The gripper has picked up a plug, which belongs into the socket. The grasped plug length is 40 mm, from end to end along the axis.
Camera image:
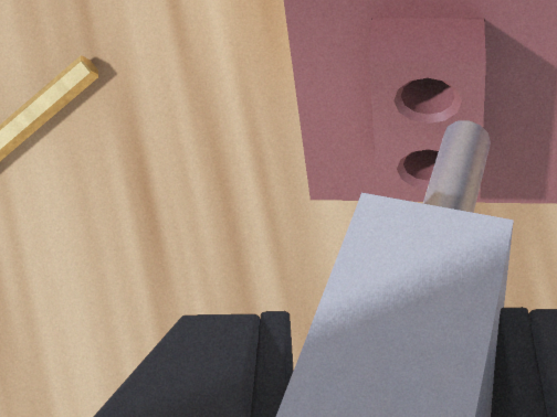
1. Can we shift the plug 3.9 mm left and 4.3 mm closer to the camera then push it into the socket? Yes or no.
No. That move goes the wrong way. Tilt the plug's rear end 11 deg right and 11 deg farther from the camera, pivoting on its tip. Shift the plug 3.9 mm left and 4.3 mm farther from the camera. Then guide it straight in.
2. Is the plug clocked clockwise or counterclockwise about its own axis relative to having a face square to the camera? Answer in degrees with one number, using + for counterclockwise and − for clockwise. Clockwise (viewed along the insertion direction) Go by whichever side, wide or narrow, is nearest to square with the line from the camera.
8
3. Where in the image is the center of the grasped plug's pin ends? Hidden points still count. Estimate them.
(463, 184)
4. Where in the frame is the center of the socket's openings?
(428, 136)
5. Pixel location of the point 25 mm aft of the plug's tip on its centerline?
(412, 378)
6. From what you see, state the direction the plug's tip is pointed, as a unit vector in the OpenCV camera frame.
[0.24, -0.51, 0.83]
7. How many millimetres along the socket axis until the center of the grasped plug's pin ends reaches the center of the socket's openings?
10.0 mm
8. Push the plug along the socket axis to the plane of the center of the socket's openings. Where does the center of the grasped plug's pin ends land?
(462, 111)
